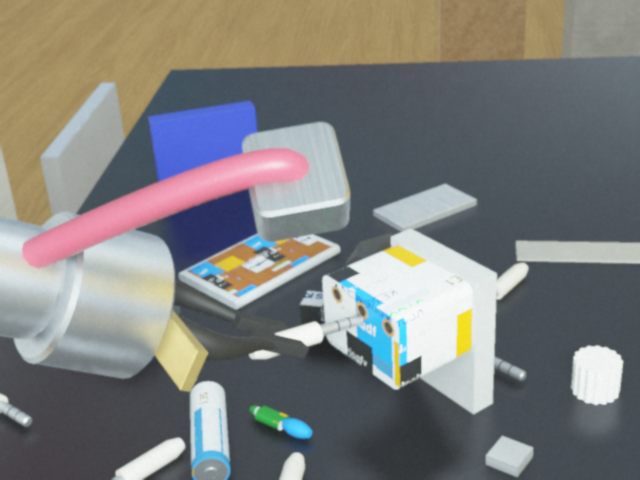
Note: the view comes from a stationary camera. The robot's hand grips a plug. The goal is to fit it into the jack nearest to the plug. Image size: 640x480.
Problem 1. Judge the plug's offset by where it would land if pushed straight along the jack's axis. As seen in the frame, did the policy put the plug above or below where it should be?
Below

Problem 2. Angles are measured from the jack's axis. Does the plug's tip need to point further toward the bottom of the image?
No

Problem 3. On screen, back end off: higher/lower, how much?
Higher, 7°

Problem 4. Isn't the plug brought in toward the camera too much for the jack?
No

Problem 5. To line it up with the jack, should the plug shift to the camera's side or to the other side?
the camera's side

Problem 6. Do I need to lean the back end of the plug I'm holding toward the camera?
No.

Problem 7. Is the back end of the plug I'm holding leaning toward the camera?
Yes.

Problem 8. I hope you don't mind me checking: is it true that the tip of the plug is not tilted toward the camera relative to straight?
Yes
